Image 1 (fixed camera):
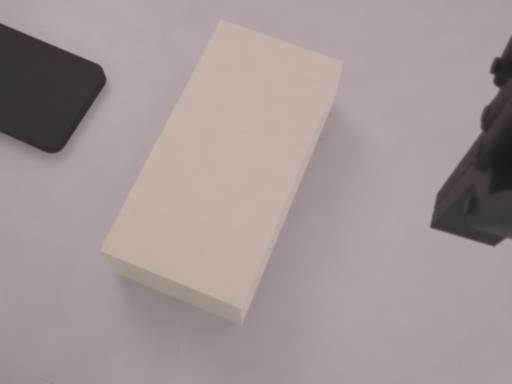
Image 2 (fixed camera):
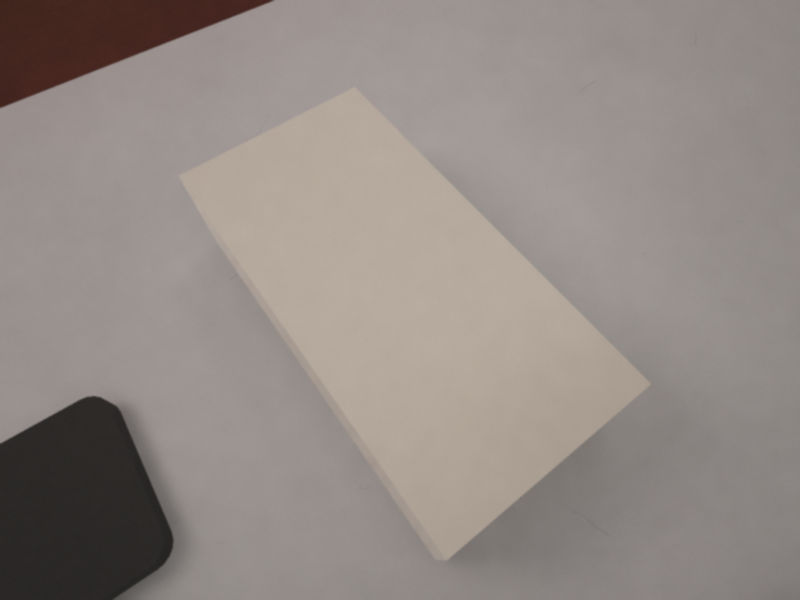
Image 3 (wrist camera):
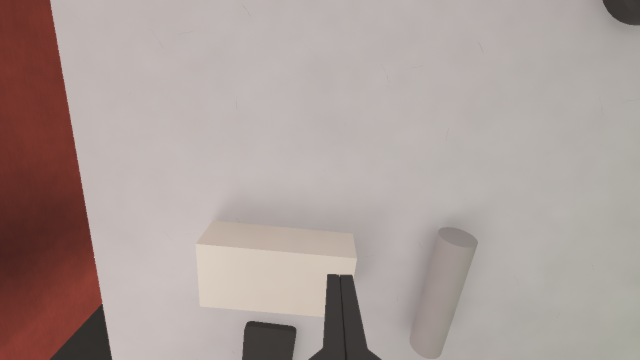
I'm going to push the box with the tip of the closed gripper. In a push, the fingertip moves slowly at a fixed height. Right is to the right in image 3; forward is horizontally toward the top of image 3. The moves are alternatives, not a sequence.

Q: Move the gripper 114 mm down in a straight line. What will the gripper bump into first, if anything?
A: Nothing

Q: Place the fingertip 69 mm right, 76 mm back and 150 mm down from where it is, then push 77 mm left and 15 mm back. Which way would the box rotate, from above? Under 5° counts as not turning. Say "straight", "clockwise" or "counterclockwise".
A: straight

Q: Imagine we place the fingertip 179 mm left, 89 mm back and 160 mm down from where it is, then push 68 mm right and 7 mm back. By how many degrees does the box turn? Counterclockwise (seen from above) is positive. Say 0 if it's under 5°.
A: 0

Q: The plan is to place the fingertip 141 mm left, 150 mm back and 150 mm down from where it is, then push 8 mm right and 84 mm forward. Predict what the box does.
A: It slides, and turns clockwise by about 35° (seen from above).

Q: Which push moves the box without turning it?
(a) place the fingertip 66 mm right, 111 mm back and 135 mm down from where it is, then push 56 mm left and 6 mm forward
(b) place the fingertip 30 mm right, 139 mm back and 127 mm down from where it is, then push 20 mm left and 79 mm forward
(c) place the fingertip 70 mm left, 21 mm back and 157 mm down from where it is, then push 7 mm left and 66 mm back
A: (a)
